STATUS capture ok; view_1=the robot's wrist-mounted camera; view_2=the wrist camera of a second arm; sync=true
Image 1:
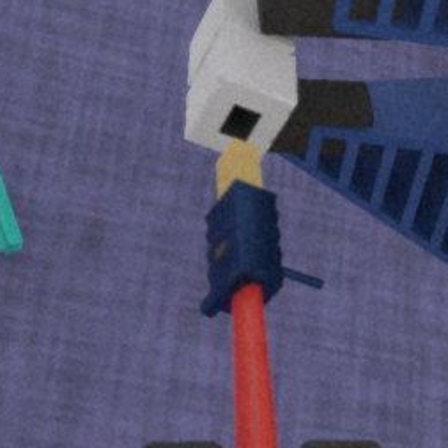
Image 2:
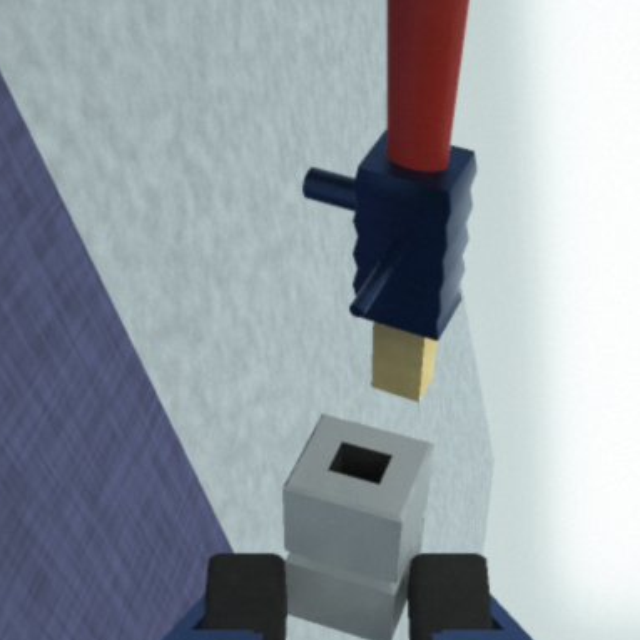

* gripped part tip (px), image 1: x=237, y=154
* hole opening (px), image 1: x=240, y=123
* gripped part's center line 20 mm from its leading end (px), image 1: x=245, y=275
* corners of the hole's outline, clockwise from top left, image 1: x=234, y=103, x=262, y=114, x=245, y=142, x=217, y=132
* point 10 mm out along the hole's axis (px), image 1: x=239, y=174
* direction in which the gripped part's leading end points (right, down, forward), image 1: [-0.06, -0.81, 0.59]
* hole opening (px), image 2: x=360, y=462
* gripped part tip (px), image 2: x=402, y=382
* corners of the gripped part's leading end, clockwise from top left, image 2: x=386, y=362, x=433, y=377, x=419, y=403, x=371, y=387
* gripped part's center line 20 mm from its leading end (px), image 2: x=414, y=196
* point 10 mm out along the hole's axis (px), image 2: x=364, y=388
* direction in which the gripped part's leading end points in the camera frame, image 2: [0.00, 0.62, 0.78]
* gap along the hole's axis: 10.2 mm
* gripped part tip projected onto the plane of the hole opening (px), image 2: x=395, y=458
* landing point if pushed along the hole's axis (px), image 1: x=237, y=102

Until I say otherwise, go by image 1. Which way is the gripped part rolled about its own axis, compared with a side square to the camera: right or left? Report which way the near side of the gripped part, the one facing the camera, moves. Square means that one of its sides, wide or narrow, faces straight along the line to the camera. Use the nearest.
right

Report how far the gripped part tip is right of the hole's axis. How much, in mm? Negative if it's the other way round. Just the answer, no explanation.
-0.3

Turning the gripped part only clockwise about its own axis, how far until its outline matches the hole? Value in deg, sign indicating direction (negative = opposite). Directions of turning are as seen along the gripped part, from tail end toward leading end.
-5

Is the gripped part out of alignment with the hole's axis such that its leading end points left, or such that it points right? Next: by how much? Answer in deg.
3 degrees left

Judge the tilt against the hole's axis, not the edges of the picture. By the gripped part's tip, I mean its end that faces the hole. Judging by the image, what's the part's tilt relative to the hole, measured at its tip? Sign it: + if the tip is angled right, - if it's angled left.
-3°

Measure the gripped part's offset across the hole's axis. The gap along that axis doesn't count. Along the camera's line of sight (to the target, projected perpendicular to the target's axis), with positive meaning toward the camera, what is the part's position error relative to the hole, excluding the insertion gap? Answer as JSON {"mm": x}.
{"mm": 3.5}

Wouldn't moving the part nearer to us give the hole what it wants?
No

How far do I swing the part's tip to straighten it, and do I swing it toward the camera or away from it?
2°, away from the camera

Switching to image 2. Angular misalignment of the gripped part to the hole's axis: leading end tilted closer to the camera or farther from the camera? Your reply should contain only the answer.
farther

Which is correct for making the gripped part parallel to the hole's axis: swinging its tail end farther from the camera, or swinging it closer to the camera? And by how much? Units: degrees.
3 degrees farther
